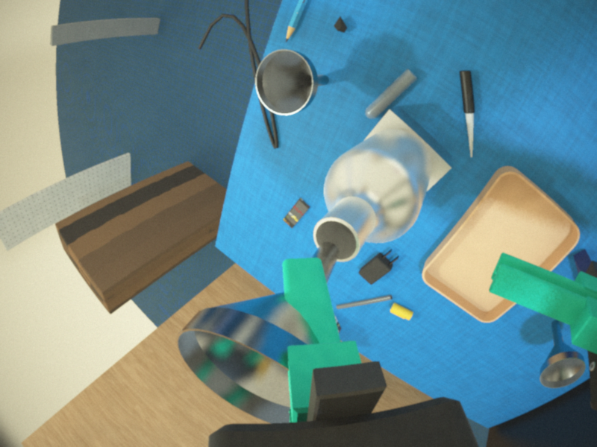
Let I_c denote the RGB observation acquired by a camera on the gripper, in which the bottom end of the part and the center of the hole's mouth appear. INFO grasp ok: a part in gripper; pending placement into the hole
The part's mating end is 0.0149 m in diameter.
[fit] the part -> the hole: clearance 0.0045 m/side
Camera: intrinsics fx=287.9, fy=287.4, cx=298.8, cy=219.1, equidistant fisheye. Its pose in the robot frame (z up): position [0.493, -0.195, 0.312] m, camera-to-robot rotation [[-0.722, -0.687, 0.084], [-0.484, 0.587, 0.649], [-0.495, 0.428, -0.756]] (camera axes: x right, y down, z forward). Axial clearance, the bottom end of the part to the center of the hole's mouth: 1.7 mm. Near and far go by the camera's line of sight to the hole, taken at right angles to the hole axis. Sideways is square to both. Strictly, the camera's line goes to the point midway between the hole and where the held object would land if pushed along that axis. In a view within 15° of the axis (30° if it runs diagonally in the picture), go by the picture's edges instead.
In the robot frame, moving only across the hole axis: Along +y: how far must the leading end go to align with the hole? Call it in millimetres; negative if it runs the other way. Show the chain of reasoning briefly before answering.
Move right ≈ -0.8 mm, along [-1.00, -0.10, 0.00]
Move farther from the camera ≈ -7.1 mm, along [-0.10, 1.00, 0.00]
y: -0.8 × -0.1 + -7.1 × 1.0 = -7.0 mm
=> -7.0
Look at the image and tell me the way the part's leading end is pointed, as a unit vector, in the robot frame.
[0.11, 0.06, -0.99]
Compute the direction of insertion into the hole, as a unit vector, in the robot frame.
[0.00, 0.00, -1.00]
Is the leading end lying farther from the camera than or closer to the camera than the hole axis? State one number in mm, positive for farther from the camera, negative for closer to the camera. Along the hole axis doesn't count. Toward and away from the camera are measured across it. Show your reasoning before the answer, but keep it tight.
Leading end at [329, 251], hole at [335, 240]
Gap along the axis ≈ 1.7 mm
Pushed straight in, it lands at [330, 249]
Its miss has a component of 10.1 px farther from the camera
Scale that way ≈ 1.41 px/mm
Offset = 10.1 / 1.41 = 7.2 mm
=> 7.2
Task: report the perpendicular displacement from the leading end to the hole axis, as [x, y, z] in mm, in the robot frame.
[1.5, -7.0, 0.0]
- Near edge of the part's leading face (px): [334, 244]
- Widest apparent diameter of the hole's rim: 44 px
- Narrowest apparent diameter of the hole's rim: 34 px
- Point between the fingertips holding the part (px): [301, 289]
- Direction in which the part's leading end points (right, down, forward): [0.38, -0.46, 0.80]
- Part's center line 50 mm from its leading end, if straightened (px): [279, 310]
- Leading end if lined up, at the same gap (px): [334, 242]
